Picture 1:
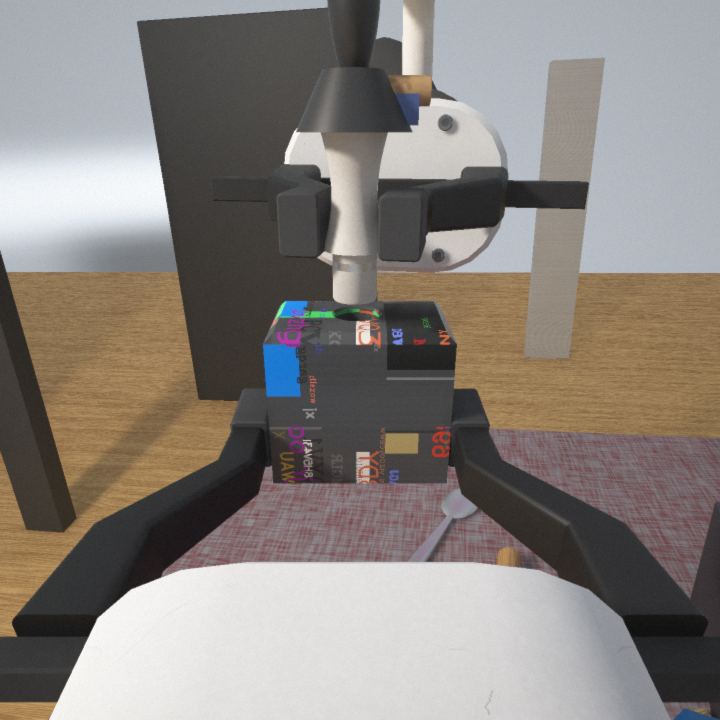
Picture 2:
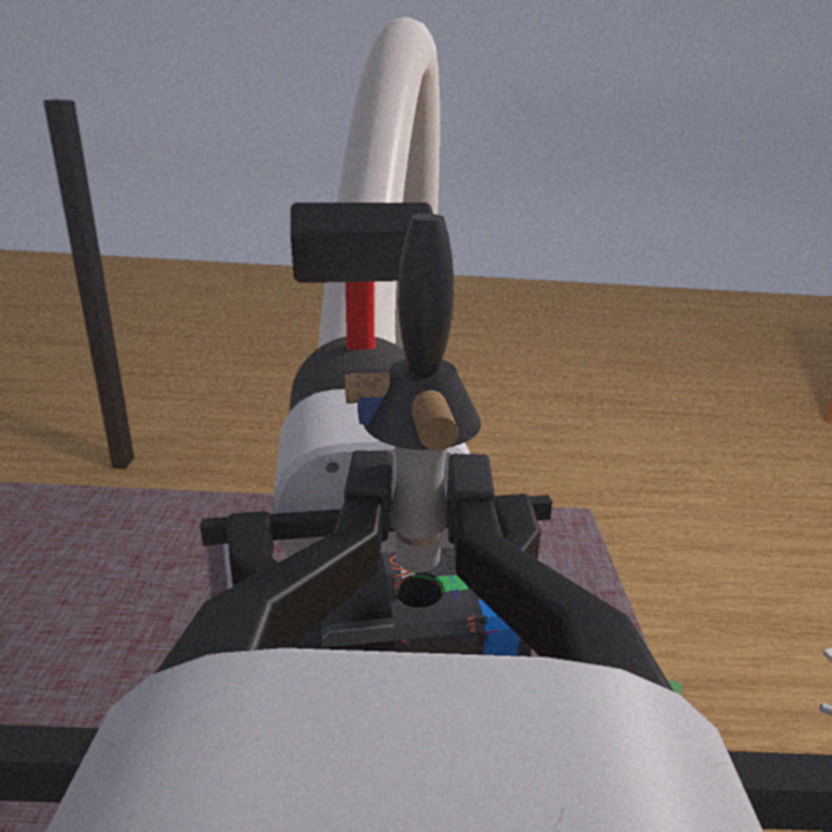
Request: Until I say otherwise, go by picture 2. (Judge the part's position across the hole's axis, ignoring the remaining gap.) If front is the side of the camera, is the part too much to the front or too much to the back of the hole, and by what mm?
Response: Too much to the back, 5 mm.
